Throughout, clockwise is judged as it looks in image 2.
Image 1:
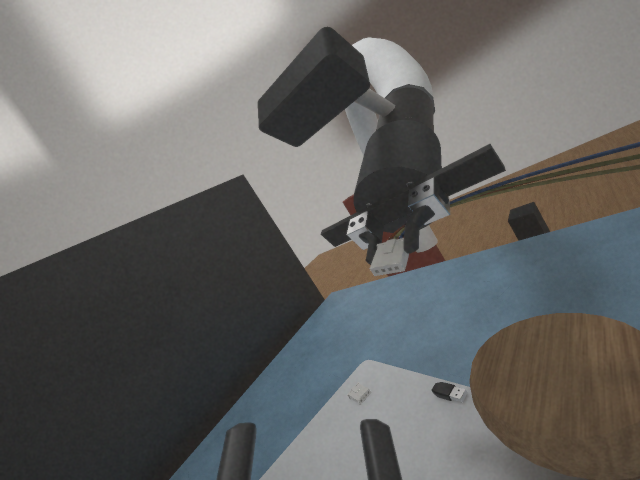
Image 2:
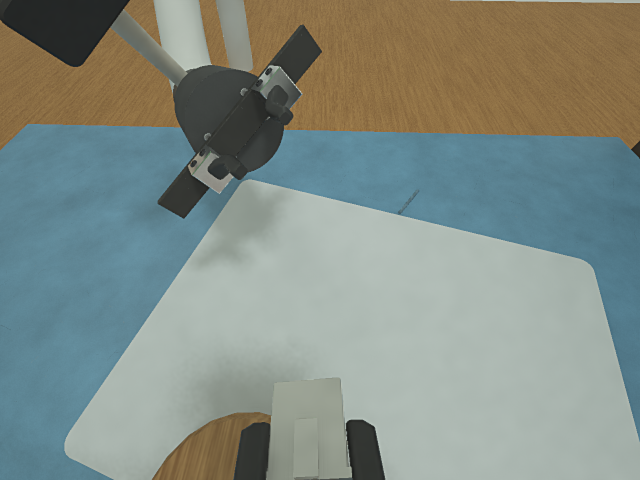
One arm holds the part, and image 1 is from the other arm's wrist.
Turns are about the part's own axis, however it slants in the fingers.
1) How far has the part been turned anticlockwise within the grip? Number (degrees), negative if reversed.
8
